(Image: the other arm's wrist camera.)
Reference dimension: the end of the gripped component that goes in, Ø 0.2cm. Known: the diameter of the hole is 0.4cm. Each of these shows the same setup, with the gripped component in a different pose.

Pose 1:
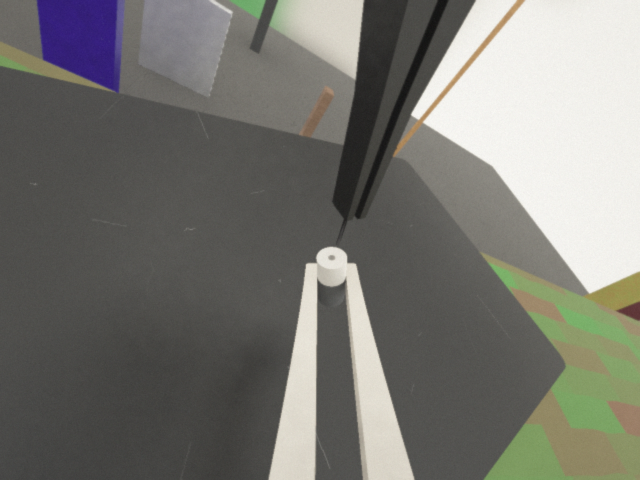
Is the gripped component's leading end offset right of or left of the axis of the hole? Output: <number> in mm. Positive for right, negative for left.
+2.5
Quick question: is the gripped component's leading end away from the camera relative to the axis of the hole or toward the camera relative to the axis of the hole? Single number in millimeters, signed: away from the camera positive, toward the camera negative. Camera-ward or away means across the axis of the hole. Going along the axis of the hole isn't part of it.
+8.5
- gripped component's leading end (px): [337, 246]
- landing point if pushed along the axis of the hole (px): [337, 246]

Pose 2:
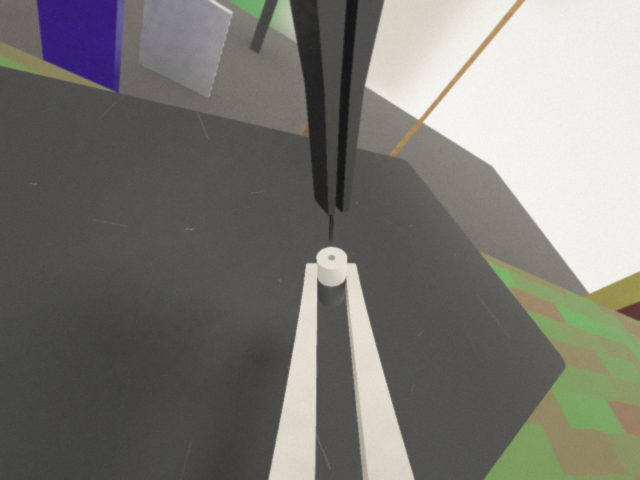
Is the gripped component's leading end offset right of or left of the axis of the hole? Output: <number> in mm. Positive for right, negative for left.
-0.7
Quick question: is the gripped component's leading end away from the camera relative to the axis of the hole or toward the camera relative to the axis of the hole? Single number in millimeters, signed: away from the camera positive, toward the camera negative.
+5.4
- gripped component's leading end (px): [330, 244]
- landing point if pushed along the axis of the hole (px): [330, 250]
